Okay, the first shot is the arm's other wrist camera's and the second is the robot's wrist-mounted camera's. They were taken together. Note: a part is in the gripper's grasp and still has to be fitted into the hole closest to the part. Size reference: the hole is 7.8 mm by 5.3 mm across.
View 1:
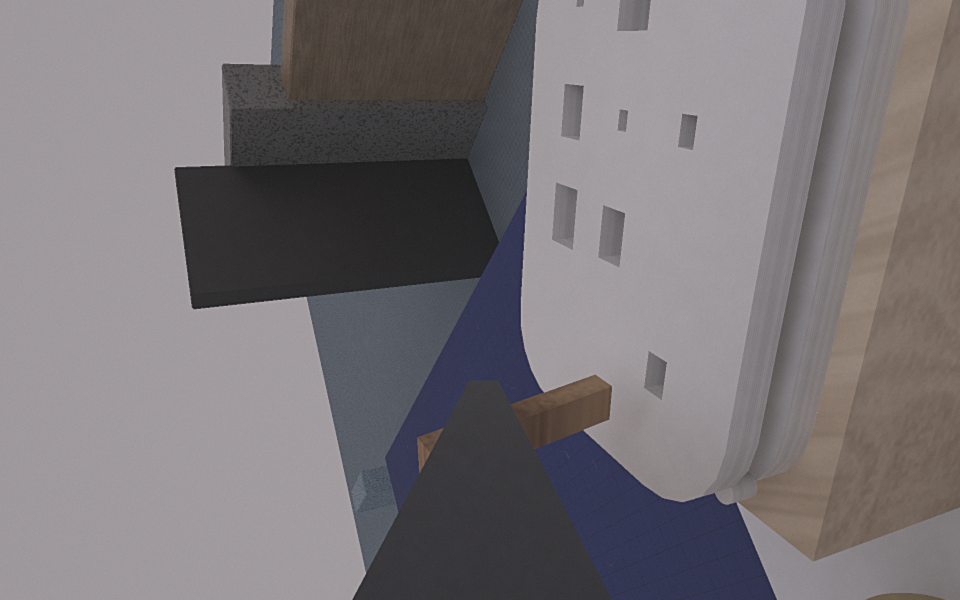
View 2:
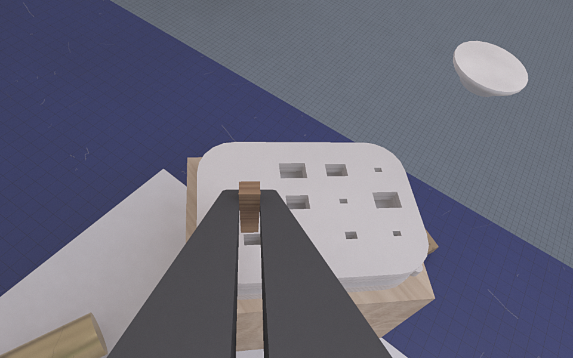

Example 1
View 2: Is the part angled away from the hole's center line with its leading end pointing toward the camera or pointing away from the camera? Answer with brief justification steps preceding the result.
If it were straight, the part would be seen about 28° from end-on
It's seen about 21° from end-on
Its back end leans 28 - 21 = 7° toward the camera, so its leading end points away from the camera
Answer: away
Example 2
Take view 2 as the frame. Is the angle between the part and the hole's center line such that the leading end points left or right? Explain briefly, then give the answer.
Leading end at [249, 227]
30 mm back along its center line: [249, 195]
If it were straight, that would be at [256, 186]
The difference has a component of 5.0 px left
At about 2.91 px/mm, that's 5.0 / 2.91 = 1.7 mm
Its back end leans asin(1.7 / 30) = 3° that way, so its leading end points right
Answer: right
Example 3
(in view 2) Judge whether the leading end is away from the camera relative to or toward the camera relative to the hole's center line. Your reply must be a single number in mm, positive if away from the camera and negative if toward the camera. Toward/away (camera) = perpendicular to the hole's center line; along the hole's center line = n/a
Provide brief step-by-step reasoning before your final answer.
View 2: leading end at [249, 227], hole at [252, 239]
View 1: leading end at [602, 396], hole at [655, 375]
Let g be the gap along the axis, d the offset away from view 2's camera, and s the offset to the right in view 2
s ≈ -2.3 mm
In view 2 it looks 4.6 mm out along the axis: 0.44 g + 0.9 d + 0.01 s = 4.6
In view 1 it looks 10.0 mm out along the axis: 0.81 g + 0.42 d - 0.42 s = 10.0
Solving: g = 11.4 mm, d = -0.4 mm
Answer: -0.4
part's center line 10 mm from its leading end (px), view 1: [557, 413]
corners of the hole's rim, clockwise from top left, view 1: [648, 350], [666, 362], [661, 400], [643, 387]
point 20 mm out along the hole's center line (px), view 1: [562, 393]
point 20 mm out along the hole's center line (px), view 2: [257, 216]
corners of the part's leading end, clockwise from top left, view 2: [240, 221], [258, 221], [258, 232], [240, 232]
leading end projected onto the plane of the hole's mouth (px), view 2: [247, 239]
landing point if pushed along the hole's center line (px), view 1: [653, 386]
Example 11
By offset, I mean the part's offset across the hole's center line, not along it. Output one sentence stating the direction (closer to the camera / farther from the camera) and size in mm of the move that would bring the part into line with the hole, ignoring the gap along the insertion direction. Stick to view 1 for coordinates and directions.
Move it 1.2 mm closer to the camera.
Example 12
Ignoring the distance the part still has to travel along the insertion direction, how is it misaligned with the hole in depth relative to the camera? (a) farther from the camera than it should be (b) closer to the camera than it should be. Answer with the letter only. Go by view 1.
a
